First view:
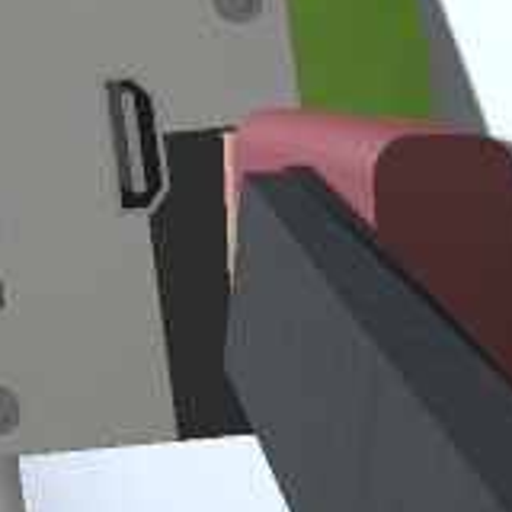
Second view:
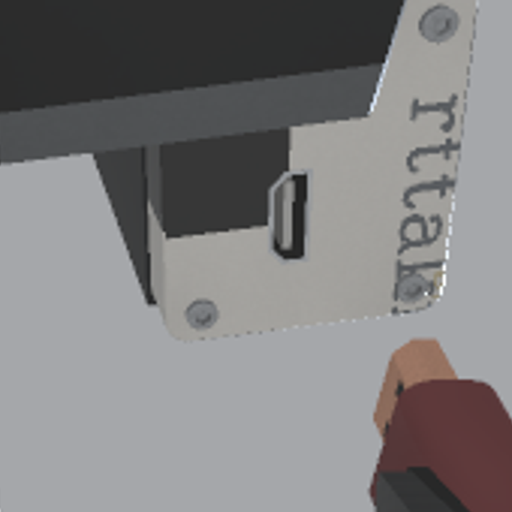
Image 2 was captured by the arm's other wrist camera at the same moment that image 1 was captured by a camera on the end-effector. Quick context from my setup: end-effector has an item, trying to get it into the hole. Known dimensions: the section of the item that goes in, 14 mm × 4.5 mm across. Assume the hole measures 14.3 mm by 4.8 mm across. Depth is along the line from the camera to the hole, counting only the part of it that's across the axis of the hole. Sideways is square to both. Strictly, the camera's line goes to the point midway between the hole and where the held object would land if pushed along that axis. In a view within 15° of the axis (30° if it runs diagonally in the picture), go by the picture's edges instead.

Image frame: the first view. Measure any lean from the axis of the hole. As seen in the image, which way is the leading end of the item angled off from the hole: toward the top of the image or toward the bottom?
bottom

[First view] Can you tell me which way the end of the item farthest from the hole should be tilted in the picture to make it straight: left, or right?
Left

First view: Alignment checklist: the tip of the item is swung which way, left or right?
left

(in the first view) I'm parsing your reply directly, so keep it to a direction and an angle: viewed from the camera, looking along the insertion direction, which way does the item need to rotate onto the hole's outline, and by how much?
counterclockwise 7°
